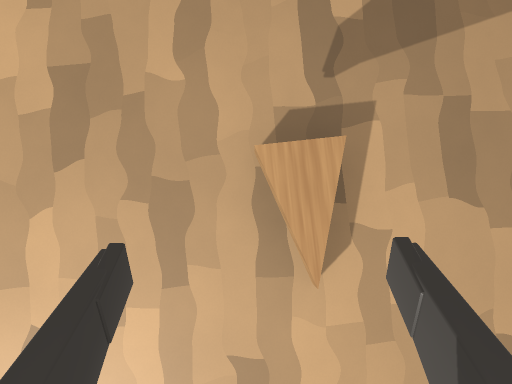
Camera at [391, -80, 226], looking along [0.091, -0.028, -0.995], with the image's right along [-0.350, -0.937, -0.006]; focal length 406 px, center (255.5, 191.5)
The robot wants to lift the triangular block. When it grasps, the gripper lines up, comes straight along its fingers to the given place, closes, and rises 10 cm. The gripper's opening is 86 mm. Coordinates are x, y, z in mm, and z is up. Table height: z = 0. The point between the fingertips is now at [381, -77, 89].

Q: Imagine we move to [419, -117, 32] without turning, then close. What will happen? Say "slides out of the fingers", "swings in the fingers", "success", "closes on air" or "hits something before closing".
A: closes on air

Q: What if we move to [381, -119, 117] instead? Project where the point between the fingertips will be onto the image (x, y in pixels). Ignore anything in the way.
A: [408, 212]

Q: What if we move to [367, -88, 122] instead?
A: [322, 306]

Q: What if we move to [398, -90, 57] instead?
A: [273, 206]

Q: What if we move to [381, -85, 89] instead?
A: [282, 251]

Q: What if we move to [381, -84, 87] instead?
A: [278, 253]

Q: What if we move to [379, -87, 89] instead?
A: [289, 257]

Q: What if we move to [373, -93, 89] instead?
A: [314, 266]

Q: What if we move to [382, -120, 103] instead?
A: [392, 210]
